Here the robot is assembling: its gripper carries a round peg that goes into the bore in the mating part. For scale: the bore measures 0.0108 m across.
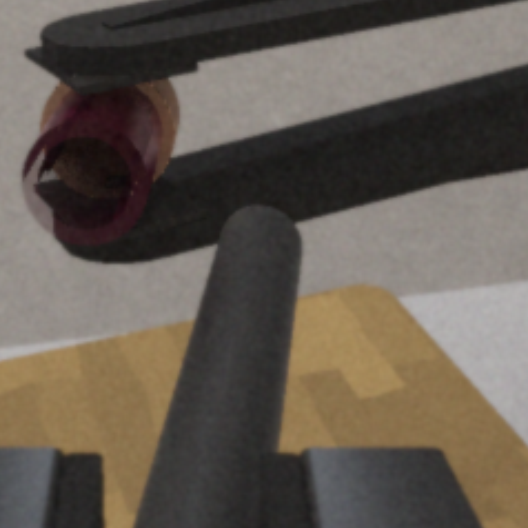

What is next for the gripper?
Tilt the round peg's tail end 5° to the right, pivoting on its tip. Shift the round peg 20.8 mm to the left and 1.8 mm toward the viewer. Then guide it straight in.
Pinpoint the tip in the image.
(261,245)
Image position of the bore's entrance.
(84,183)
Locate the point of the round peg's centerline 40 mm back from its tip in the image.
(209,491)
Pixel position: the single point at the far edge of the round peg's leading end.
(252,284)
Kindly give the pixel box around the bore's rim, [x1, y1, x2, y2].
[37, 136, 132, 229]
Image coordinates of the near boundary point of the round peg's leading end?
(269,206)
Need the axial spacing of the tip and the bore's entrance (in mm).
1.0 mm
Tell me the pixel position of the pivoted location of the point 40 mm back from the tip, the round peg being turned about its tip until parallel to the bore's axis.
(256,496)
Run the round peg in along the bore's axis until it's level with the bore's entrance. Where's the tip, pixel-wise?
(261,241)
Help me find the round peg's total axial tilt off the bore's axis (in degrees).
5°
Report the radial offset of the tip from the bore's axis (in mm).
20.9 mm
